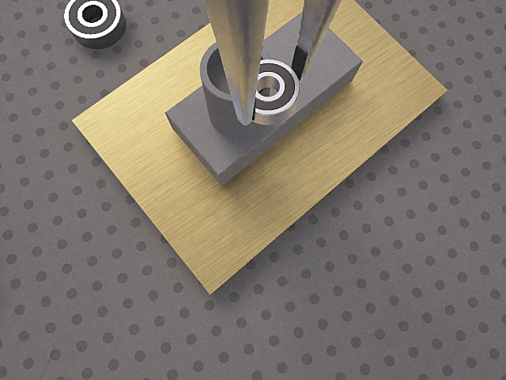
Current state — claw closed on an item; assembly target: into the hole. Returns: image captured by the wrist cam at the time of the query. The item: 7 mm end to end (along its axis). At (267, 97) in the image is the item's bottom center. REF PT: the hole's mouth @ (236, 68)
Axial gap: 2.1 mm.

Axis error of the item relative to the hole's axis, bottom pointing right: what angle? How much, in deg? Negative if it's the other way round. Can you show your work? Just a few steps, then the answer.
Bottom at (267, 97)
10 mm back along its center line: (268, 82)
If it were straight, that would be at (269, 83)
The difference has a component of 1.7 px left
At about 2.94 px/mm, that's 1.7 / 2.94 = 0.6 mm
Its rear end leans asin(0.6 / 10) = 3° that way, so its bottom points right
=> 3
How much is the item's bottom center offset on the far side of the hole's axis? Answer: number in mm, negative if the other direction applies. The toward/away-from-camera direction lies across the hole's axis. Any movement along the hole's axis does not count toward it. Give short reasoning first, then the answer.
Bottom at (267, 97), hole at (236, 68)
Gap along the axis ≈ 2.1 mm
Pushed straight in, it lands at (267, 100)
Its miss has a component of 30.7 px toward the camera
Scale that way ≈ 2.42 px/mm
Offset = 30.7 / 2.42 = 12.7 mm
=> -12.7
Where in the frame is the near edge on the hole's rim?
(234, 95)
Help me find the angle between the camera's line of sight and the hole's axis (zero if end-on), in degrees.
31 degrees
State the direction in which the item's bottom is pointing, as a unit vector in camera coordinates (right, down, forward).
[0.03, 0.29, 0.96]
